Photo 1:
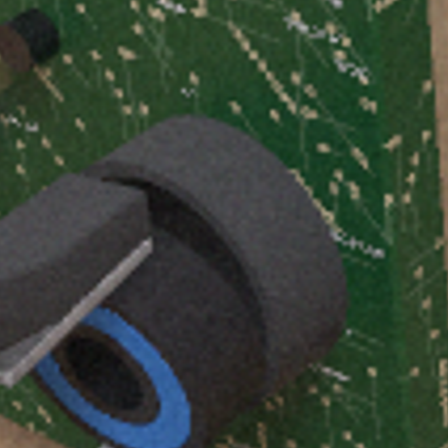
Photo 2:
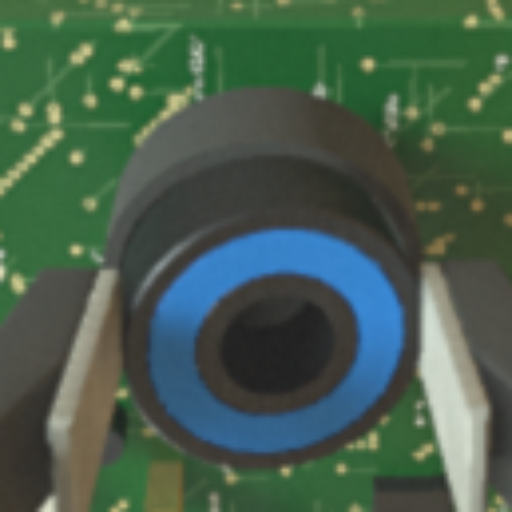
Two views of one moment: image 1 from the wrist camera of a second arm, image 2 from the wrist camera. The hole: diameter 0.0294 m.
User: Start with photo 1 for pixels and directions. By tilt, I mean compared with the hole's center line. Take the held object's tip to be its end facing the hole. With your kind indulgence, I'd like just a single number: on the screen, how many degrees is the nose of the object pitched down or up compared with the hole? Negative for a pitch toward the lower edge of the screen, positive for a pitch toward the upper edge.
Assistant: +9°
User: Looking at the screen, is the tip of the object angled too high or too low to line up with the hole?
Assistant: Too high
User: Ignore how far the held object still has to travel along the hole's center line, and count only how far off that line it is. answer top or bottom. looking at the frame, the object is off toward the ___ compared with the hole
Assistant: bottom
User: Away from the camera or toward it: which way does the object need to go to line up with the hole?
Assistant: away
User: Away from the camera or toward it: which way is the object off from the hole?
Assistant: toward
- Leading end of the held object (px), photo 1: (165, 312)
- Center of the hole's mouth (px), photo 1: (168, 291)
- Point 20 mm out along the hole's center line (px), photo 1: (49, 374)
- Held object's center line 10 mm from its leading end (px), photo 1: (113, 364)
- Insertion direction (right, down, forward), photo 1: [0.54, -0.53, 0.65]
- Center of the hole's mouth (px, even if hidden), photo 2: (264, 284)
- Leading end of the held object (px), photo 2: (261, 281)
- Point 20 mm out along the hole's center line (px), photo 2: (264, 412)
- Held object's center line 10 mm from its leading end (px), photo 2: (275, 336)
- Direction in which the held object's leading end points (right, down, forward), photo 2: [-0.18, -0.34, 0.92]
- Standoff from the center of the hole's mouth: 3.7 mm
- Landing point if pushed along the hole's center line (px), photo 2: (261, 261)
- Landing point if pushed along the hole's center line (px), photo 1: (186, 297)
